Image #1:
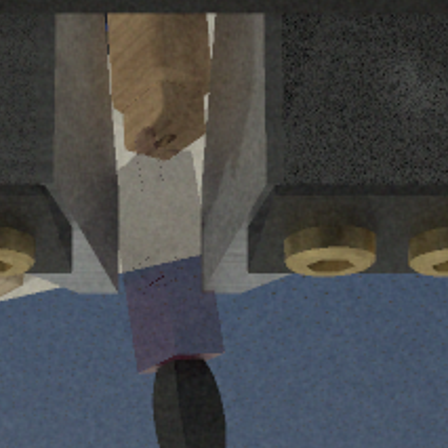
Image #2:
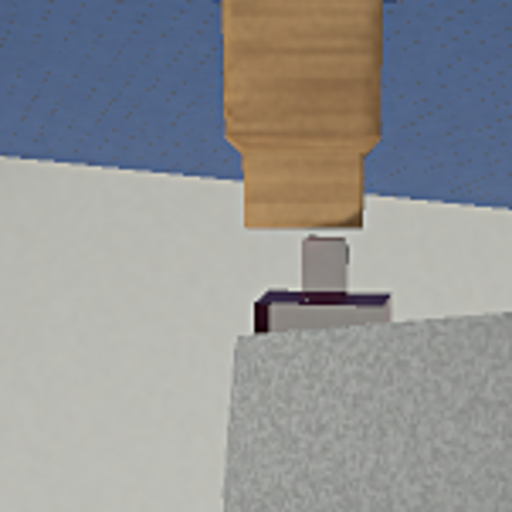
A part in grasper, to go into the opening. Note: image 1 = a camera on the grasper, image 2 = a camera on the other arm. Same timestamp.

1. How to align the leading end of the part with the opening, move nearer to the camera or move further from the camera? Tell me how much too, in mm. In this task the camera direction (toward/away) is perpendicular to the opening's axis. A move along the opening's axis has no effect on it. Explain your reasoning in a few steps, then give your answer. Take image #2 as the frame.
Image #2: tip at [325, 237], opening at [304, 228]
Image #1: tip at [144, 132], opening at [165, 140]
Let g be the gap along the axis, d the offset away from image #2's camera, and s the offset to the right in image #2
s ≈ 1.8 mm
In image #2 it looks 0.8 mm out along the axis: 1.0 g + 0.01 d = 0.8
In image #1 it looks -2.9 mm across the axis (right is positive): 0.78 d + 0.62 s = -2.9
Solving: g = 0.9 mm, d = -5.1 mm
Answer: further, 5.1 mm
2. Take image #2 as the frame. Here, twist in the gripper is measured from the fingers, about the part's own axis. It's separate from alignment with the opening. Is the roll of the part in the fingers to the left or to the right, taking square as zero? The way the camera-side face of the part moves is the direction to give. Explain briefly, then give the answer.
Across its tip, its midline runs from [305, 237] to [344, 238]
Square in the fingers, that would run from [309, 236] to [341, 239]
So it's rolled about 29° to the right
Answer: right
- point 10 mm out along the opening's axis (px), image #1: [169, 203]
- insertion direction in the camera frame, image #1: [-0.06, -0.97, 0.22]
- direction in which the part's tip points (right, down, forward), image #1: [-0.15, -0.98, 0.14]
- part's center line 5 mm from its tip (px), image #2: [324, 297]
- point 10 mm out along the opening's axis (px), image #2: [305, 344]
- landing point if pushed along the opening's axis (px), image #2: [325, 227]
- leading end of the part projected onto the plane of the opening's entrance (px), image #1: [143, 126]
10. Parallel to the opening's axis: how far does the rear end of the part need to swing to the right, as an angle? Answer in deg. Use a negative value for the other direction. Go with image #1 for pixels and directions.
-5
